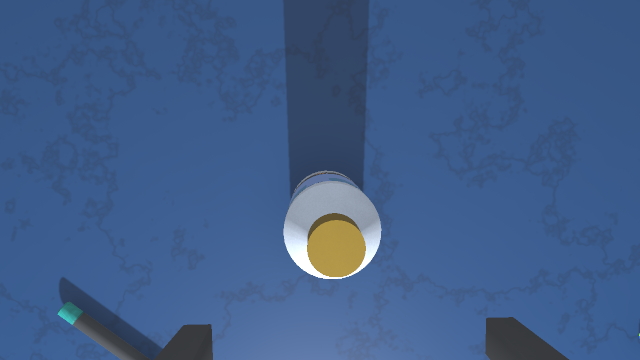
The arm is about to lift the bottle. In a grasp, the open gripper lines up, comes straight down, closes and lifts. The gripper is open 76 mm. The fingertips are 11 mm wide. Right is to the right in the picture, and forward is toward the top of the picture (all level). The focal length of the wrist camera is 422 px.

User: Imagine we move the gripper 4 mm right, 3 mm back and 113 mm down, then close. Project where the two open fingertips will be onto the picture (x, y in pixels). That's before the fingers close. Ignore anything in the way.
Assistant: (267, 246) and (407, 243)

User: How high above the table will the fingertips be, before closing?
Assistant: 94 mm

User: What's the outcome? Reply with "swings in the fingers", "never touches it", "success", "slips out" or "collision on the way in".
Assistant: success

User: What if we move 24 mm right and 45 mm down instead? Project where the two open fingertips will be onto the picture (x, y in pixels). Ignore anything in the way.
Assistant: (301, 284) and (498, 280)
